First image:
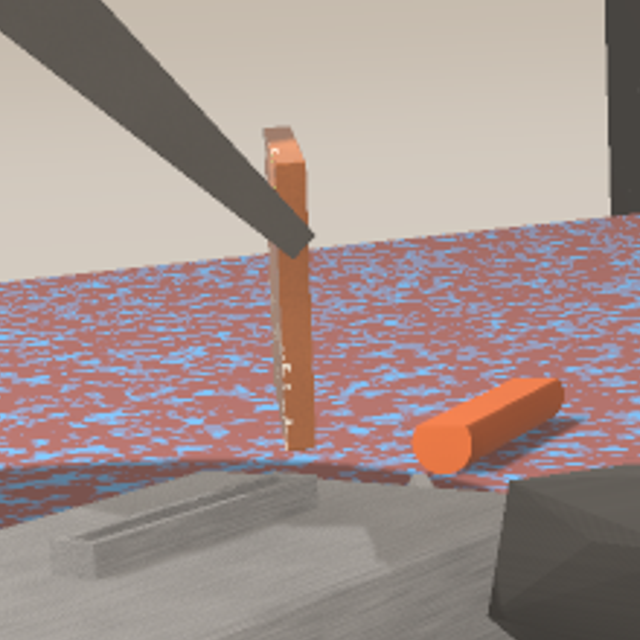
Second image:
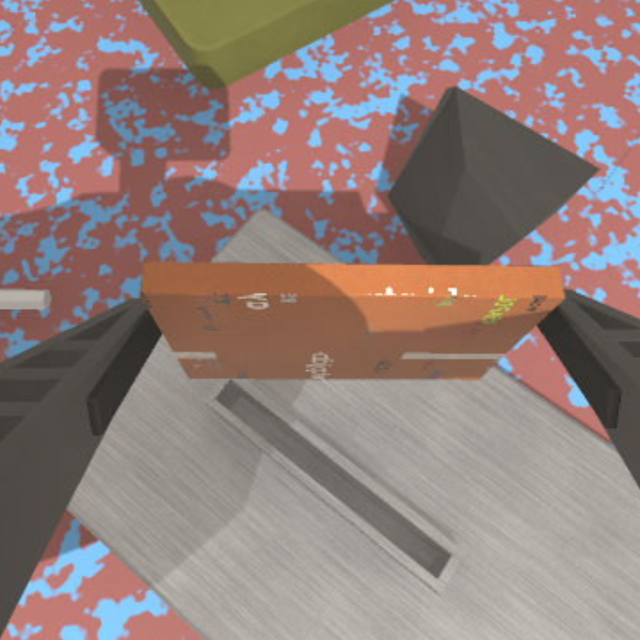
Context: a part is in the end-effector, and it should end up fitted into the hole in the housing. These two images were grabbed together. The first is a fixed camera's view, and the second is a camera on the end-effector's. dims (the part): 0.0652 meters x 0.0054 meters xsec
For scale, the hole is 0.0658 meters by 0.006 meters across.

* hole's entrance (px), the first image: (189,505)
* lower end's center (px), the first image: (293,413)
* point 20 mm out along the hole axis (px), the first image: (183,402)
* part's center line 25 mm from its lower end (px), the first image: (288,282)
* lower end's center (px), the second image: (334,367)
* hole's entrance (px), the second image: (327,472)
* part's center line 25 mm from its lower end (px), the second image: (342,332)
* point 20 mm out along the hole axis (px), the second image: (327,462)
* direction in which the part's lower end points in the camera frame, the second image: [-0.04, 0.44, 0.90]
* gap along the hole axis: 17.0 mm
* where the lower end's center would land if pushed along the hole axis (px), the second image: (334,384)
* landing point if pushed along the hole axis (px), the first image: (298,501)
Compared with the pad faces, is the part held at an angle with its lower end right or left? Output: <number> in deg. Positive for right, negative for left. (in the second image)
-5.0
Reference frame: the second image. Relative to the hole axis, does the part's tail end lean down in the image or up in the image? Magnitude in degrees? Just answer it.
0.9° up
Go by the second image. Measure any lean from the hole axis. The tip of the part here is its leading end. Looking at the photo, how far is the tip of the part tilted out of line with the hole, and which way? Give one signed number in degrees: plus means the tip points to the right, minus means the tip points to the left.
-2.9°
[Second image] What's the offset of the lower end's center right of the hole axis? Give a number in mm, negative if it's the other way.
1.8
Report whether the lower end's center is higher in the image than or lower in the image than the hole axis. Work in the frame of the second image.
higher
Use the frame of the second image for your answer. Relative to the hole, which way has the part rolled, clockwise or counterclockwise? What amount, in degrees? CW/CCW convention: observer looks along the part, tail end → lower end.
37.6° counterclockwise
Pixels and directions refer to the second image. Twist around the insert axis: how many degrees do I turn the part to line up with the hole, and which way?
37.6°, clockwise
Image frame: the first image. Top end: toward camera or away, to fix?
away
